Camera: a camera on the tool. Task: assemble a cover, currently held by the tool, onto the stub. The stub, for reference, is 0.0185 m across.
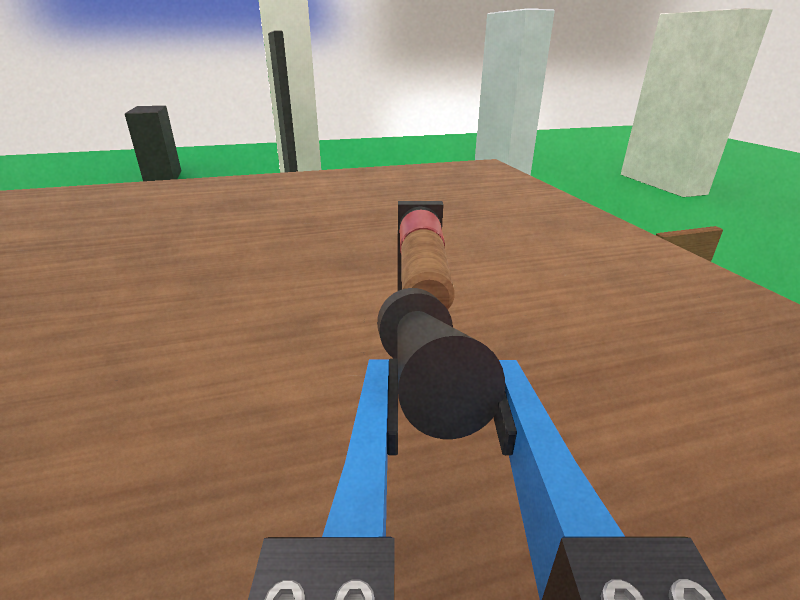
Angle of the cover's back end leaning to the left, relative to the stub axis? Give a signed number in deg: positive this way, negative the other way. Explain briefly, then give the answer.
Leading end at (411, 321)
50 mm back along its center line: (442, 372)
If it were straight, that would be at (417, 435)
The difference has a component of 30.6 px to the right
At about 4.33 px/mm, that's 30.6 / 4.33 = 7.1 mm
Its back end leans asin(7.1 / 50) = 8° that way, so its leading end points to the left
So: -8
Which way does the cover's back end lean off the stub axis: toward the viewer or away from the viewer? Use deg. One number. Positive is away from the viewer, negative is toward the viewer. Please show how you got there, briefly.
Leading end at (411, 321)
50 mm back along its center line: (442, 372)
If it were straight, that would be at (417, 435)
The difference has a component of 51.3 px toward the viewer
At about 3.26 px/mm, that's 51.3 / 3.26 = 15.7 mm
Its back end leans asin(15.7 / 50) = 18° that way, so its leading end points away from the viewer
So: -18
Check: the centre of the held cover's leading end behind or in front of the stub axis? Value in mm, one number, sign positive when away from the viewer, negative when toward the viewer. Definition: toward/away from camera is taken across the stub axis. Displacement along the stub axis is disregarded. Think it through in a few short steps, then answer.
Leading end at (411, 321), stub at (428, 298)
Gap along the axis ≈ 9.8 mm
Pushed straight on, it lands at (410, 306)
Its miss has a component of 7.1 px away from the viewer
Scale that way ≈ 2.47 px/mm
Offset = 7.1 / 2.47 = 2.9 mm
So: 2.9
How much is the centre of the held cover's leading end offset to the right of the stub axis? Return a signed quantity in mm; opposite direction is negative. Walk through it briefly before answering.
Leading end at (411, 321), stub at (428, 298)
Gap along the axis ≈ 9.8 mm
Pushed straight on, it lands at (410, 306)
Its miss has a component of 18.5 px to the left
Scale that way ≈ 2.86 px/mm
Offset = 18.5 / 2.86 = 6.5 mm
So: -6.5
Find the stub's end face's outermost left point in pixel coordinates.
(407, 300)
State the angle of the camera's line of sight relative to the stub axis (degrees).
30
